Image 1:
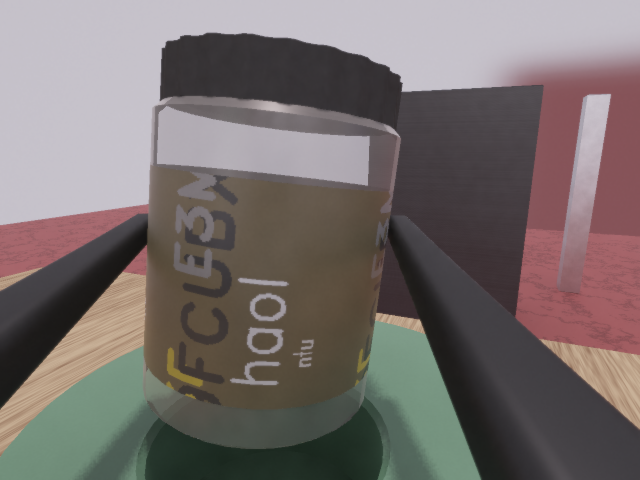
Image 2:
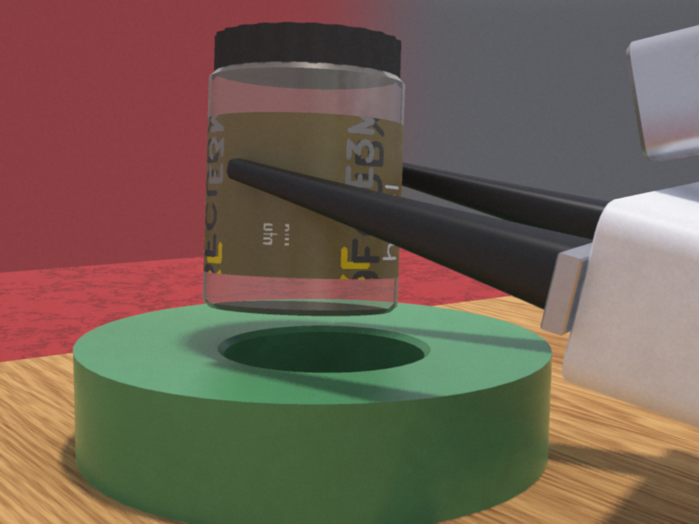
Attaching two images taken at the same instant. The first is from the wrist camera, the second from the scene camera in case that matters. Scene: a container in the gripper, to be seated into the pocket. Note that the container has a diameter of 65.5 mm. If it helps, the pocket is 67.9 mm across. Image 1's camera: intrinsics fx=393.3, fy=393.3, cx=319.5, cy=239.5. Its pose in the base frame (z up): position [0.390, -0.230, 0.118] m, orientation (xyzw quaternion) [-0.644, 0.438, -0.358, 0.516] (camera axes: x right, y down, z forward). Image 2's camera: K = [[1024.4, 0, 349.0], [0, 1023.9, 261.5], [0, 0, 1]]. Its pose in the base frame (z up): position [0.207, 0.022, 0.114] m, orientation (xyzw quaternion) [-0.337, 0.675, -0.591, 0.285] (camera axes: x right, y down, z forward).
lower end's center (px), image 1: (258,378)
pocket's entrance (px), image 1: (268,432)
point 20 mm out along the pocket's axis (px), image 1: (267,372)
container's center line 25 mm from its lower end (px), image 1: (265,302)
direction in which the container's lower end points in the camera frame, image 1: [-0.11, 0.98, 0.18]
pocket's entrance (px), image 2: (324,346)
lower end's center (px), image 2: (300,307)
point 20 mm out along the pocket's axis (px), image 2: (324,288)
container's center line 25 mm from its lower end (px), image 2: (302,233)
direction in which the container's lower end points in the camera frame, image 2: [-0.03, 1.00, 0.03]
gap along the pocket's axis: 13.2 mm
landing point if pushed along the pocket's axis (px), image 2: (300,346)
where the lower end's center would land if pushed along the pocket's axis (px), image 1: (259,416)

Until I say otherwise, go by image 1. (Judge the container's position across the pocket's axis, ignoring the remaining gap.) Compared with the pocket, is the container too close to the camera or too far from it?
Too far

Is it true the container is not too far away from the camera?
No

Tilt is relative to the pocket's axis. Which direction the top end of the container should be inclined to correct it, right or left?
It should be inclined to the left.

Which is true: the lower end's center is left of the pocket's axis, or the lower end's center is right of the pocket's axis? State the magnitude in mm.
2.6 mm left

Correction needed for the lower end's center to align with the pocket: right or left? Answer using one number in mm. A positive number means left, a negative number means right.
-2.6

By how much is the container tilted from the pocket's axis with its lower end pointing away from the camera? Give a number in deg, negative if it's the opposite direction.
-1.2
